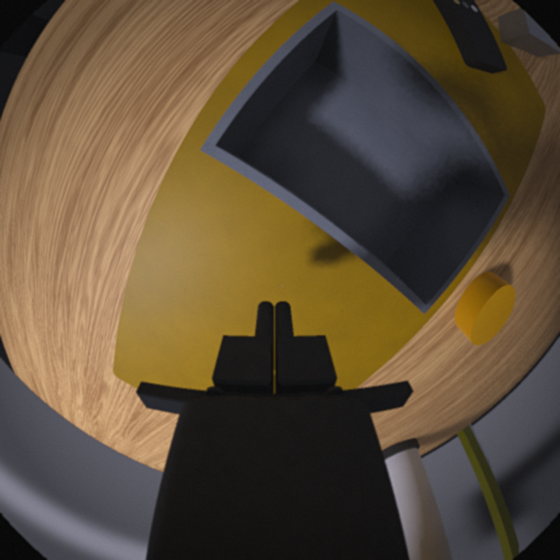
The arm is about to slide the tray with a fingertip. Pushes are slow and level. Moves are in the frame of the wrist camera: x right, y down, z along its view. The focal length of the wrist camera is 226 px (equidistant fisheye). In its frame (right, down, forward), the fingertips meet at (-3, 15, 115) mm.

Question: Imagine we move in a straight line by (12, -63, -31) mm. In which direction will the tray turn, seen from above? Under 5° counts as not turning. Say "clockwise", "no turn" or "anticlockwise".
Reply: clockwise

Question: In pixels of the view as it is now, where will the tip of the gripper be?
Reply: (301, 165)

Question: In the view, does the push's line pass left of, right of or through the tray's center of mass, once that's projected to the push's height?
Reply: Left of it

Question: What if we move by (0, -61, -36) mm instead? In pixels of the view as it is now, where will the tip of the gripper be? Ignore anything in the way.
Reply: (272, 161)

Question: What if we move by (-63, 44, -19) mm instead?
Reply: (154, 392)
